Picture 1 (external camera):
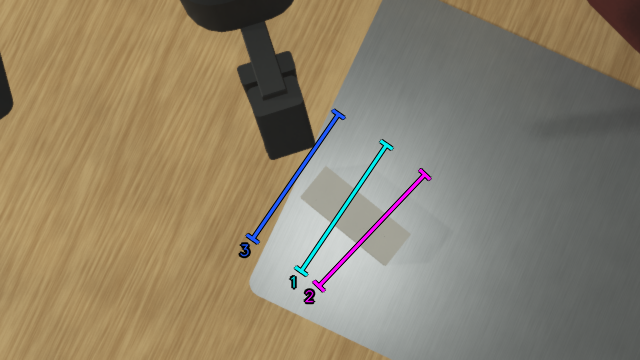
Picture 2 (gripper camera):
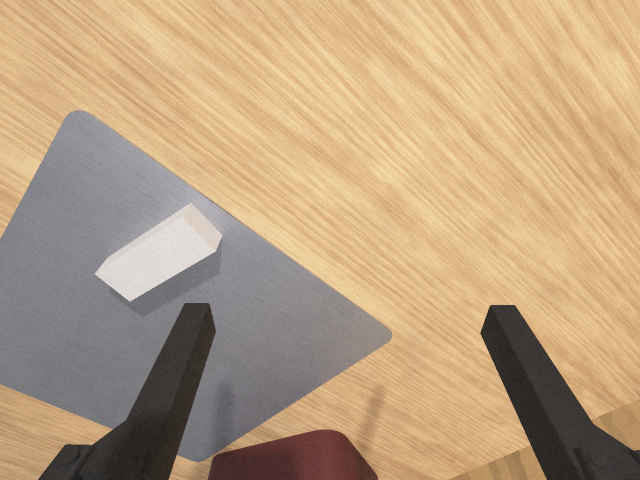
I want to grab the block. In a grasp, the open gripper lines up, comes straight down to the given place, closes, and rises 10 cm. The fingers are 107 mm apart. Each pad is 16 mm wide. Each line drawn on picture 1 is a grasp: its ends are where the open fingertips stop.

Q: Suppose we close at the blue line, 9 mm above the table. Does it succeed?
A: No.
